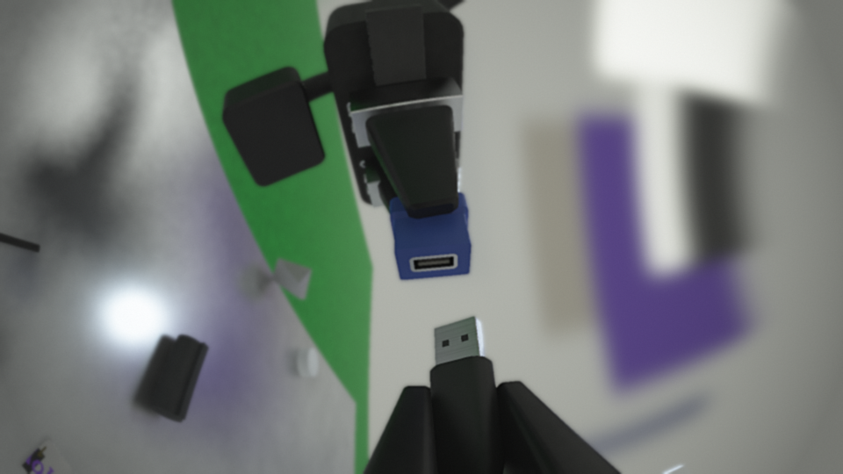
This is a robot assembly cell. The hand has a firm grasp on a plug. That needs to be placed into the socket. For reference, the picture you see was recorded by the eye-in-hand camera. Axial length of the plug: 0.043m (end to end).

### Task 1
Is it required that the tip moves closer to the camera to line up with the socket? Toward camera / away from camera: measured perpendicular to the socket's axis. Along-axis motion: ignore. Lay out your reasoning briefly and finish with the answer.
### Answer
Tip at [457, 325], socket at [433, 263]
Gap along the axis ≈ 22.6 mm
Pushed straight in, it lands at [448, 259]
Its miss has a component of 1.5 px closer to the camera
Scale that way ≈ 2.03 px/mm
Offset = 1.5 / 2.03 = 0.7 mm
Answer: no

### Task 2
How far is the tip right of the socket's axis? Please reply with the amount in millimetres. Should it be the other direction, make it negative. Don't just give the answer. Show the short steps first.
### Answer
Tip at [457, 325], socket at [433, 263]
Gap along the axis ≈ 22.6 mm
Pushed straight in, it lands at [448, 259]
Its miss has a component of 14.6 px right
Scale that way ≈ 3.25 px/mm
Offset = 14.6 / 3.25 = 4.5 mm
Answer: 4.5

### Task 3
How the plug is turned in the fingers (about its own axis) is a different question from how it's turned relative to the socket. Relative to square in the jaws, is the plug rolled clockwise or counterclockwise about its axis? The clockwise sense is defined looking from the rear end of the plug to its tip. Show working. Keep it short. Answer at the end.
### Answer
Across its tip, its midline runs from [437, 331] to [478, 318]
Square in the fingers, that would run from [434, 325] to [479, 324]
So it's rolled about 30° counterclockwise
Answer: counterclockwise

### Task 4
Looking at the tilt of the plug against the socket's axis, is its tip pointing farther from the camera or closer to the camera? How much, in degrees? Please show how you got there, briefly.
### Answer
Tip at [457, 325]
30 mm back along its center line: [465, 437]
If it were straight, that would be at [470, 437]
The difference has a component of 0.8 px closer to the camera
At about 0.53 px/mm, that's 0.8 / 0.53 = 1.5 mm
Its rear end leans asin(1.5 / 30) = 3° that way, so its tip points farther from the camera
Answer: farther, 3°

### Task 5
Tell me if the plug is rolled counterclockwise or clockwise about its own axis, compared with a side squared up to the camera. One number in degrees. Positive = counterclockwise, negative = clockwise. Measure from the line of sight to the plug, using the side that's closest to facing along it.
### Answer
22

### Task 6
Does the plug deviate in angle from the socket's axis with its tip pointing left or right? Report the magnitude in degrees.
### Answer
right, 2°

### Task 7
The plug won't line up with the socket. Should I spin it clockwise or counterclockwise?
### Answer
Spin it 25° clockwise.

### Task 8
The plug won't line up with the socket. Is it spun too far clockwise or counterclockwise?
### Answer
It's spun 25° too far counterclockwise.
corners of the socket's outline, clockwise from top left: [413, 259], [454, 256], [453, 266], [414, 269]
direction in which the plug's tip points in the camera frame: [-0.01, -0.69, 0.72]
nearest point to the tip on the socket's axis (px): [440, 328]
